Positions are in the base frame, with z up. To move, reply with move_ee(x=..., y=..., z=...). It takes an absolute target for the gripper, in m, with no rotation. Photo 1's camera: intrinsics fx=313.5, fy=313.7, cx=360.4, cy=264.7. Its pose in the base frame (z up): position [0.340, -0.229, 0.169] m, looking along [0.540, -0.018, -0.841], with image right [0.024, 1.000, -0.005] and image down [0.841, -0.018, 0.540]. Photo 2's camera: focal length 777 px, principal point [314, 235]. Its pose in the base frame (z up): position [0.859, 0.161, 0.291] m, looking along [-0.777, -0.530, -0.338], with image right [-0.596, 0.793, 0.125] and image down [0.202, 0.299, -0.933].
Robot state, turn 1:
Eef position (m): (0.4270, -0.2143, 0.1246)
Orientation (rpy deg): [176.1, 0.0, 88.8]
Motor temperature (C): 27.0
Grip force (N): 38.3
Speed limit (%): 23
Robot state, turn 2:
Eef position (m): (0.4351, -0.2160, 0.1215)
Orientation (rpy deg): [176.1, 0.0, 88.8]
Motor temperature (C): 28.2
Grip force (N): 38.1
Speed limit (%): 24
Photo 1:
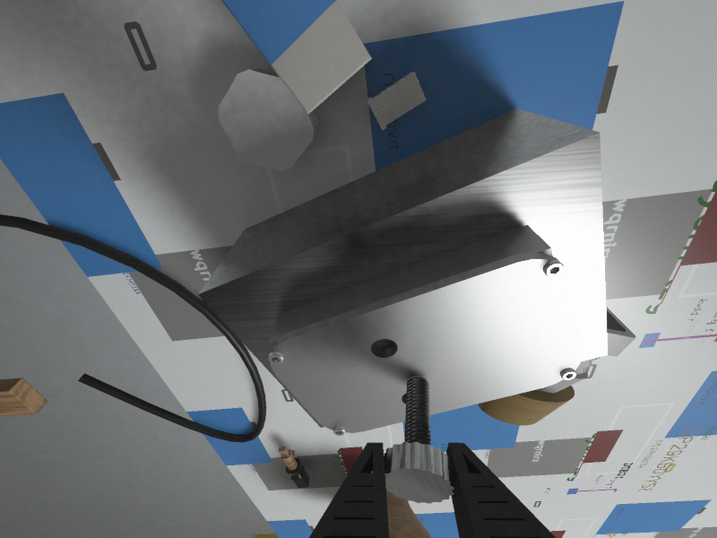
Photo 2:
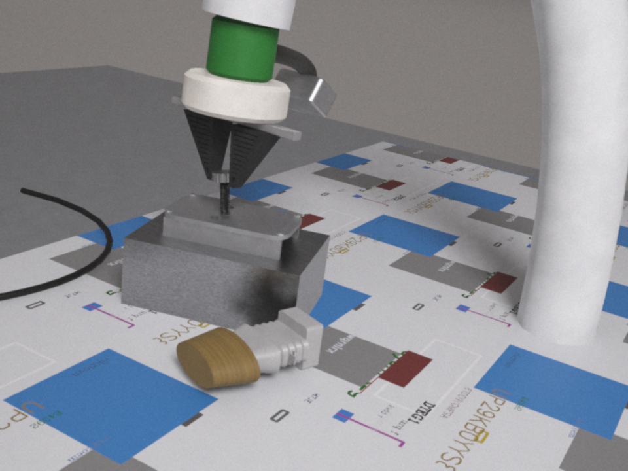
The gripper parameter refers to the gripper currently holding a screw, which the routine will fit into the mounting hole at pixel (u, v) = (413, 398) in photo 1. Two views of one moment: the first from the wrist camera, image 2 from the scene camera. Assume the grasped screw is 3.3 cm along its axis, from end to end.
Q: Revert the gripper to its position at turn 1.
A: move_ee(x=0.4270, y=-0.2143, z=0.1246)
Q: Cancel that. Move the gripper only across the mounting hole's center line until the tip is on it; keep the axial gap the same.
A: move_ee(x=0.4455, y=-0.2168, z=0.1215)
